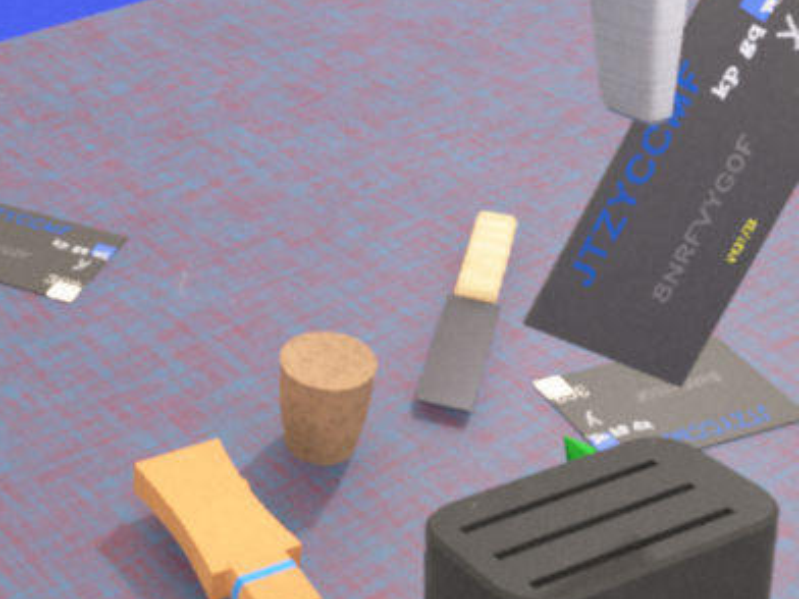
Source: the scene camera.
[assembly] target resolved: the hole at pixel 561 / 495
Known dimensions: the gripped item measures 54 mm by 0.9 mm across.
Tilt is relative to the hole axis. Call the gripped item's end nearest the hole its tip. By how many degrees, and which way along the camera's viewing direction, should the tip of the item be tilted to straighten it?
21° away from the camera
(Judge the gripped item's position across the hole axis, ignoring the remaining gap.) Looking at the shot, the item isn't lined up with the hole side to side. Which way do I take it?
Left
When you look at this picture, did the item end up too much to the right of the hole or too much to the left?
right
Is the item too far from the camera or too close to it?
Too close to the camera, by 5.6 mm.
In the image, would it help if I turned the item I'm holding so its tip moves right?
Yes
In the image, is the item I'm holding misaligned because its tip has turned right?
No
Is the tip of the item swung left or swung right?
It's swung left.
